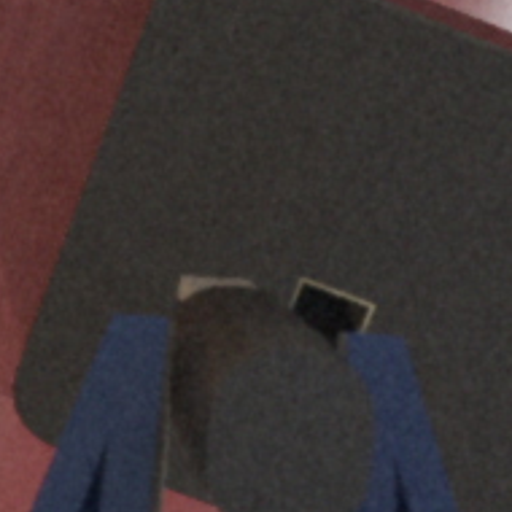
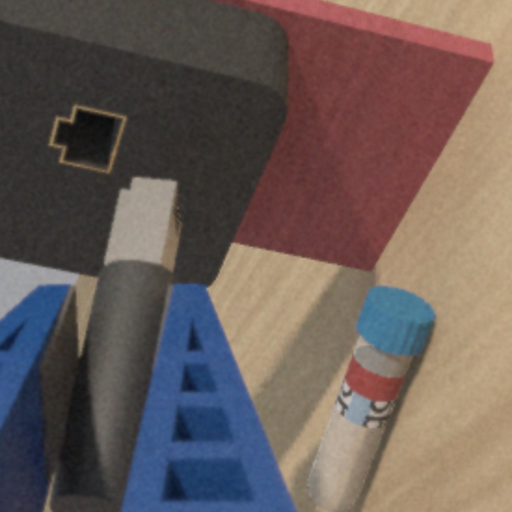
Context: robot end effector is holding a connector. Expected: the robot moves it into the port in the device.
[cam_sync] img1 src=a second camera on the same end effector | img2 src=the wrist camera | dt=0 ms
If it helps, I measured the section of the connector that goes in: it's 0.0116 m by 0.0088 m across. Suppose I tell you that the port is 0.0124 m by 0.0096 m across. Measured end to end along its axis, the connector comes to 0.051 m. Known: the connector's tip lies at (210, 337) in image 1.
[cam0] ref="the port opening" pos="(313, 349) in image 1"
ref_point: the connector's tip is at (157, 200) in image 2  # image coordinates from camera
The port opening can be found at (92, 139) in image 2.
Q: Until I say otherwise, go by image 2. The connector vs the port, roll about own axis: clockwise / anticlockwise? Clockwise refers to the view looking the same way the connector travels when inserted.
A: Anticlockwise
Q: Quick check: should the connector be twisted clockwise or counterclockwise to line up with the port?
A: clockwise
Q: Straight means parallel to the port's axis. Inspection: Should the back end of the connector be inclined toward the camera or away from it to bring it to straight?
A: The back end should be inclined 8° toward the camera.
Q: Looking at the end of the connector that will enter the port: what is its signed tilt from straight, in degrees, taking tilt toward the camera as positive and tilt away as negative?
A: 8°
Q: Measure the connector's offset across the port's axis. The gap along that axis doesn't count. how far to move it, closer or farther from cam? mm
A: closer, 1 mm
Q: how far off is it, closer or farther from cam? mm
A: farther, 1 mm
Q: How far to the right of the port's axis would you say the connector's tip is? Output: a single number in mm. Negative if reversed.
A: 11
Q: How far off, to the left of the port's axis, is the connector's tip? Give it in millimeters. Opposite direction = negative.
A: -11
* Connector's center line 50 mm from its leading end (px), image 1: (288, 444)
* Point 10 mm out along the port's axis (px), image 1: (319, 376)
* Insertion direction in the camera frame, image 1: [0.01, -0.31, 0.95]
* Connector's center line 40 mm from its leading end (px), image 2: (109, 440)
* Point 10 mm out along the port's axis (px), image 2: (85, 186)
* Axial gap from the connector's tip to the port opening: 10 mm
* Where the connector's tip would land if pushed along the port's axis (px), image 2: (162, 154)
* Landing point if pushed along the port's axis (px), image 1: (209, 312)
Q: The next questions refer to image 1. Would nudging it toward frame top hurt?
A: Yes
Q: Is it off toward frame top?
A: Yes
